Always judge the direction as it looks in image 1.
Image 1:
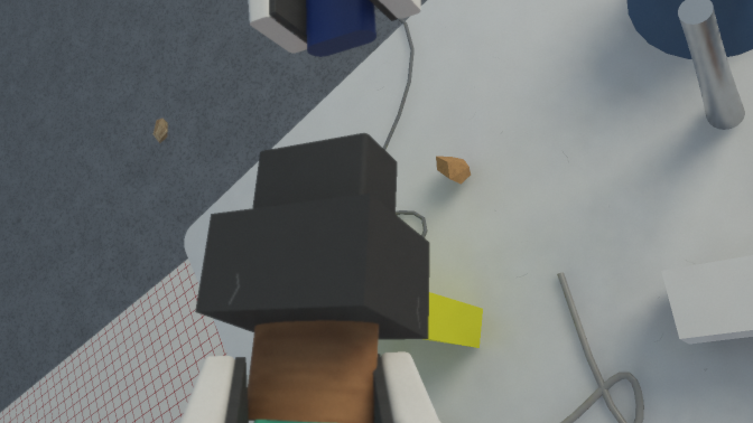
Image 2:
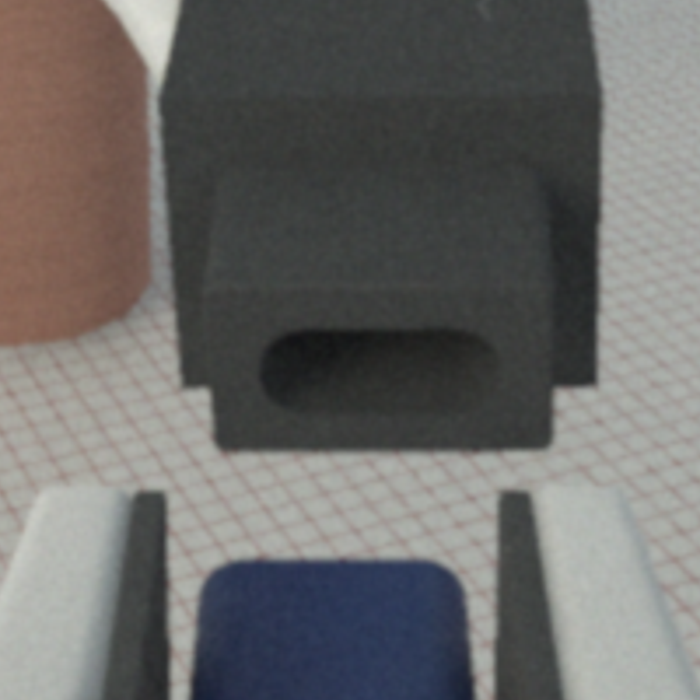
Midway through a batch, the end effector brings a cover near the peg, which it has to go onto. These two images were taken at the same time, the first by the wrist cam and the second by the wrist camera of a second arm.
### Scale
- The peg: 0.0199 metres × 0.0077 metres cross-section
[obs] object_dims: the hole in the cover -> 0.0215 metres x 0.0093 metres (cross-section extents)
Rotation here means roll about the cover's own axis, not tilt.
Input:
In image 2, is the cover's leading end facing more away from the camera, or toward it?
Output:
toward

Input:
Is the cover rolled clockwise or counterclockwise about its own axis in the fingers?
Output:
counterclockwise
